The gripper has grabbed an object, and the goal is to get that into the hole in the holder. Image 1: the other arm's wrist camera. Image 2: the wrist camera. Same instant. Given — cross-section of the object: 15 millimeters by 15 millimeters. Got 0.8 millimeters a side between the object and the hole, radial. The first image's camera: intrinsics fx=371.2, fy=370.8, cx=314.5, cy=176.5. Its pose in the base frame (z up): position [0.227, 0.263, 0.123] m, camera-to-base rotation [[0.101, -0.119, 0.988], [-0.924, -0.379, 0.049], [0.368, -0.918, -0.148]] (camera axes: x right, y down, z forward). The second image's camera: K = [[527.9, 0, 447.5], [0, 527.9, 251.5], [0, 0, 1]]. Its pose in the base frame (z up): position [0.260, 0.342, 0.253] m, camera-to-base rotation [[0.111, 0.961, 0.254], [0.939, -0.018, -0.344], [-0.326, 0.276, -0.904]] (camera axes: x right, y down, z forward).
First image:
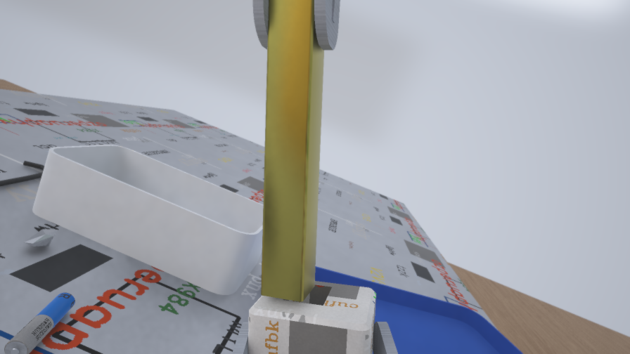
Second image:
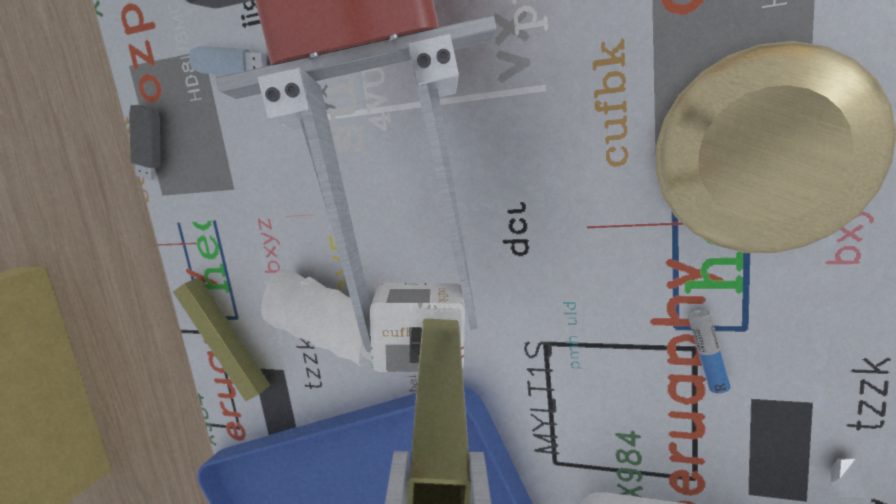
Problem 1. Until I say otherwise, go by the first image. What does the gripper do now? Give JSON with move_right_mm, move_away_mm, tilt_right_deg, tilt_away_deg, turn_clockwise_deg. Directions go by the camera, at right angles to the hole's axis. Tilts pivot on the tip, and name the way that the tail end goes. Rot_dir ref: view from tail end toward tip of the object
{"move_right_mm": 5.9, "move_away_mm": 4.3, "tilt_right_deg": 0, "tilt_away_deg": 0, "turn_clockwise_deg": -3}
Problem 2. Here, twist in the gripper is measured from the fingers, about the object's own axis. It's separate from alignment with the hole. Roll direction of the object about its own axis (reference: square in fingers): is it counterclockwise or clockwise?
Clockwise
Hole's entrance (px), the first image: (305, 292)
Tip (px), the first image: (288, 289)
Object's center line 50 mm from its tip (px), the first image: (293, 145)
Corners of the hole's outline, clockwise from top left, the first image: (289, 281), (332, 286), (323, 305), (276, 299)
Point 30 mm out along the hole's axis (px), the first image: (308, 210)
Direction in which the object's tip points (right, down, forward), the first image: [-0.04, 0.99, 0.10]
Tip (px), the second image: (439, 335)
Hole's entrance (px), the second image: (428, 345)
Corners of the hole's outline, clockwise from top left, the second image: (409, 327), (448, 327), (448, 363), (409, 362)
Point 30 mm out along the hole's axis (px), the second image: (426, 381)
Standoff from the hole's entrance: 3 mm
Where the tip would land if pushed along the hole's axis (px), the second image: (439, 333)
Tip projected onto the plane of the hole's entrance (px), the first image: (288, 297)
